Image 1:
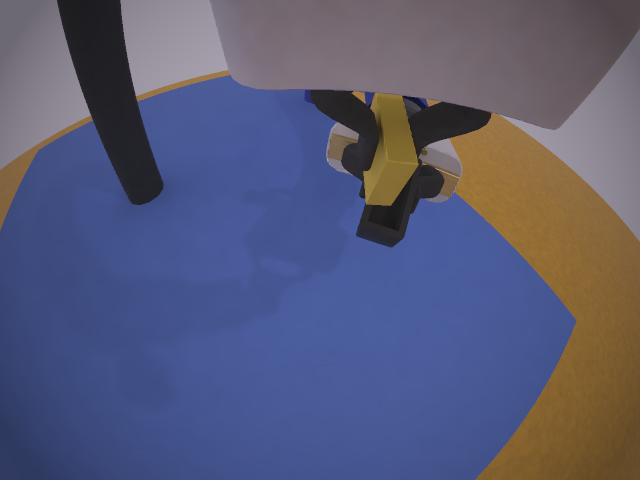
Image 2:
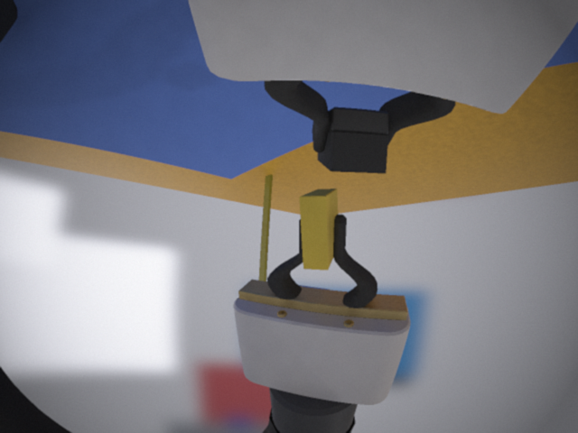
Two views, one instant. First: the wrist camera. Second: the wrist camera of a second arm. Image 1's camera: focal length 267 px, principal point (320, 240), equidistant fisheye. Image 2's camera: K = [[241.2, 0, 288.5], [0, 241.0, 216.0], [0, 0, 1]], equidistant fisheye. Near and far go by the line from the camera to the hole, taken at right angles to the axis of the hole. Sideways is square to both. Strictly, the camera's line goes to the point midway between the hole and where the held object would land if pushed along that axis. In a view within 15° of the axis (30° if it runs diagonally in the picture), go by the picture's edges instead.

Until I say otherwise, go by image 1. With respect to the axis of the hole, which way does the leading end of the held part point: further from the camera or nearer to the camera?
Nearer

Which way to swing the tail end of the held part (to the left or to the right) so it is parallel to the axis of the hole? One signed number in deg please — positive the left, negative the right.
3

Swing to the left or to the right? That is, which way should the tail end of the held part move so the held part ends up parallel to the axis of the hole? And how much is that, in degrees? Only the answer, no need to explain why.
Left, 3°

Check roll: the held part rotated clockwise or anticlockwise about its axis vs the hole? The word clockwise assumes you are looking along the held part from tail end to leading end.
Anticlockwise

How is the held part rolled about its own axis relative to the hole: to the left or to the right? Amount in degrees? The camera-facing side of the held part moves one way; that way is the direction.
Right, 19°

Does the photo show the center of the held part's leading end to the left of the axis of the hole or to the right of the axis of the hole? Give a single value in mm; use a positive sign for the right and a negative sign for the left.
-12

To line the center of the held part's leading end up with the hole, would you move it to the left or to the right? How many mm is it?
Right, 12 mm
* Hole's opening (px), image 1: (393, 190)
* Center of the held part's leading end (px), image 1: (374, 171)
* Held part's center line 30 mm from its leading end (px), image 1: (394, 127)
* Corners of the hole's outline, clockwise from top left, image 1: (387, 153), (415, 162), (398, 231), (367, 221)
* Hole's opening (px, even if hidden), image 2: (346, 165)
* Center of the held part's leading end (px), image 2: (320, 191)
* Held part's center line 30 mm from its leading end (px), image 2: (323, 252)
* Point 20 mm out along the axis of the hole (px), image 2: (343, 206)
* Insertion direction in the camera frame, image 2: [0.00, -0.95, -0.33]
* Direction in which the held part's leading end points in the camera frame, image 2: [-0.07, -0.98, -0.18]
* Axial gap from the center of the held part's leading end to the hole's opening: 13 mm
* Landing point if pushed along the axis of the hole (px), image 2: (321, 164)
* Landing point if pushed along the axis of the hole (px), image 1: (371, 182)
